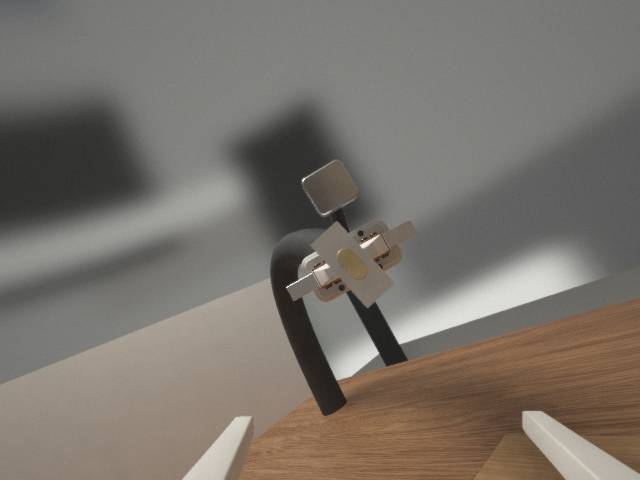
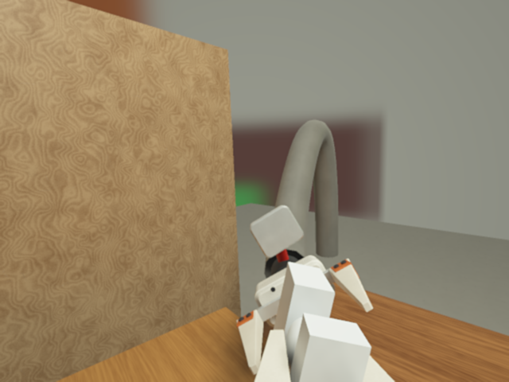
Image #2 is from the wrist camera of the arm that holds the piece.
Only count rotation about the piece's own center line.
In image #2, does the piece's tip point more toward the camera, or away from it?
Away

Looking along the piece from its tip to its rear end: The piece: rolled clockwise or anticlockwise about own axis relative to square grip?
Anticlockwise

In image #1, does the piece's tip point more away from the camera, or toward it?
Toward

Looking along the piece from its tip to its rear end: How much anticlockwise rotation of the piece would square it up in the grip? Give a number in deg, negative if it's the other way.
-14
